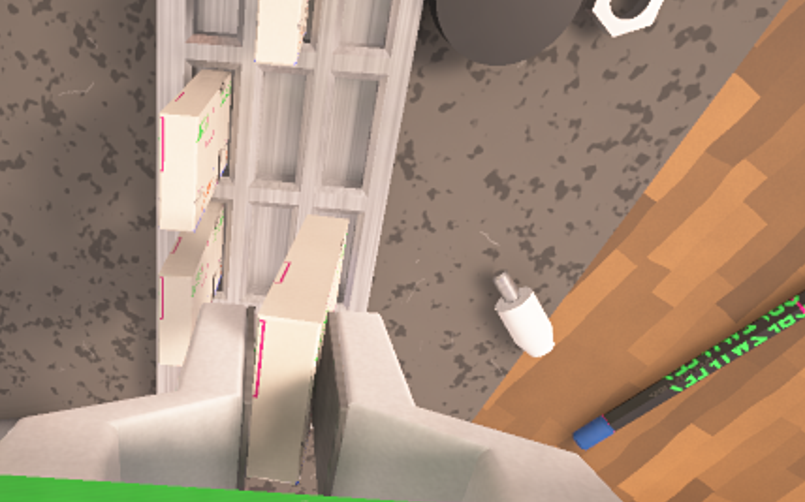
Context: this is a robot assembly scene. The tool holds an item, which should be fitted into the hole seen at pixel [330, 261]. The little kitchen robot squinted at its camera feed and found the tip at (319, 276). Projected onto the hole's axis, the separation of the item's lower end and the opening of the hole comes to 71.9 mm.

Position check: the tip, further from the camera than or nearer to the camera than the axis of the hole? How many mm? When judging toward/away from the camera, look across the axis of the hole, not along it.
24.3 mm nearer
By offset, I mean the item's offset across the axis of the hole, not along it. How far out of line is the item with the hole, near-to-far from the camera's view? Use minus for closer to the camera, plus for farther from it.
-24.3 mm
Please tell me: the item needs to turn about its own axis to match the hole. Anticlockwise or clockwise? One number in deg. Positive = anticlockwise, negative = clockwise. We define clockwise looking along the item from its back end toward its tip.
0
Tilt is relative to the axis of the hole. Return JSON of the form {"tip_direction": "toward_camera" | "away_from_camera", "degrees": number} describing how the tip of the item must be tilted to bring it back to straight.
{"tip_direction": "toward_camera", "degrees": 6}
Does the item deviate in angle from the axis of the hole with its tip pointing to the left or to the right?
right
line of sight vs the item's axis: 17°
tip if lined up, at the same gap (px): (329, 372)
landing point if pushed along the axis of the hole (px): (324, 184)
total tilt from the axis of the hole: 7°
